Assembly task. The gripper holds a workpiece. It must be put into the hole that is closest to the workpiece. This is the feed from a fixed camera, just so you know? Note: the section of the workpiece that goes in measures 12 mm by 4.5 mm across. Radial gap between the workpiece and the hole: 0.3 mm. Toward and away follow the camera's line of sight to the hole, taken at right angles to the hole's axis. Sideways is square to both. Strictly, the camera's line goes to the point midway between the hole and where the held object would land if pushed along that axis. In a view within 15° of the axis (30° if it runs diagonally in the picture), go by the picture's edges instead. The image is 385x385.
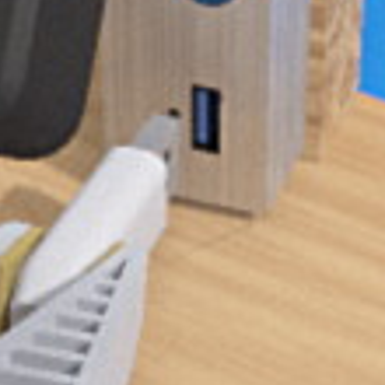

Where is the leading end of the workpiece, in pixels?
(166, 149)
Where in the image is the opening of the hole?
(206, 120)
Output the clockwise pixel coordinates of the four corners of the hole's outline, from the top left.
(191, 83), (221, 89), (220, 155), (191, 149)
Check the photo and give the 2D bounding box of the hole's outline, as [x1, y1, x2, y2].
[191, 83, 221, 155]
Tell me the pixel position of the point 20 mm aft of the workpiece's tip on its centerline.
(117, 217)
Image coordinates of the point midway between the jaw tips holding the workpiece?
(77, 270)
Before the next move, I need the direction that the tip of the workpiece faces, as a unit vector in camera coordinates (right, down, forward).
[0.35, -0.52, 0.78]
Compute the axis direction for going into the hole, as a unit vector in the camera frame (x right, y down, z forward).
[0.36, -0.55, 0.76]
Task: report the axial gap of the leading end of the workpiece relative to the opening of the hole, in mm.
12.7
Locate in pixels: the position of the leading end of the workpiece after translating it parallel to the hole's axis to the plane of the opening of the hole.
(194, 106)
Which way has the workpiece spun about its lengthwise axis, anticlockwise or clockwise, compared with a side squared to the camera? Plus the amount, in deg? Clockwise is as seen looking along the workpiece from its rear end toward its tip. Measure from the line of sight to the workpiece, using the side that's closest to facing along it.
29° anticlockwise
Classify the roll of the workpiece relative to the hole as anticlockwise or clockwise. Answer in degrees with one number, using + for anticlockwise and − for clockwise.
0
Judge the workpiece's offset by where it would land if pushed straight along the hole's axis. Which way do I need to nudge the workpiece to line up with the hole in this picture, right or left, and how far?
Right, 2.7 mm
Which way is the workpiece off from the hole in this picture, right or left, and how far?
Left, 2.7 mm
